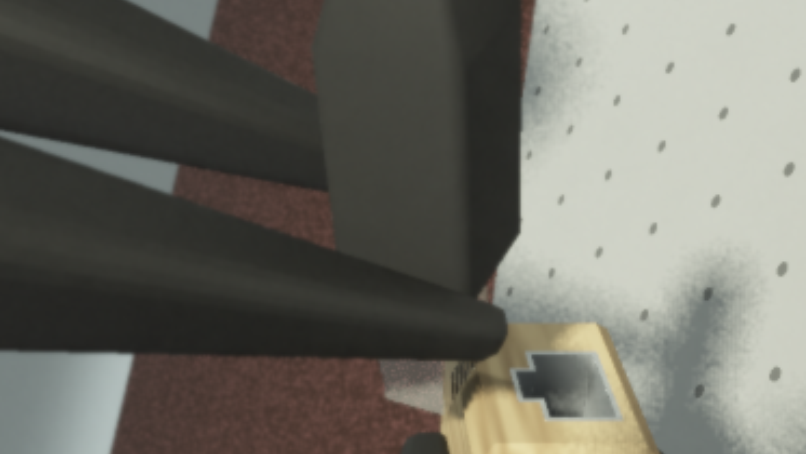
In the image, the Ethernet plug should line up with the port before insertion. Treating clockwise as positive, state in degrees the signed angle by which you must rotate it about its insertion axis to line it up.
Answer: -29°

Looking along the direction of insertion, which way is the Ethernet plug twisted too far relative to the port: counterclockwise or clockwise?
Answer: clockwise

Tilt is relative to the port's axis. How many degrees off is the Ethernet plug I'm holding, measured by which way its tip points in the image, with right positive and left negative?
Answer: 5°

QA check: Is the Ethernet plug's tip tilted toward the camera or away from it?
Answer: The tip is tilted 9° away from the camera.

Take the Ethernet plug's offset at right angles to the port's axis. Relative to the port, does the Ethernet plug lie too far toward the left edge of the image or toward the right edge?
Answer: It lies too far toward the left edge.

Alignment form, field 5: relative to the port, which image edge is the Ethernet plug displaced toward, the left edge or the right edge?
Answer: Left edge

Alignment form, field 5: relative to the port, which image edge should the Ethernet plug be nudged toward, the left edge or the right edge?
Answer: Right edge
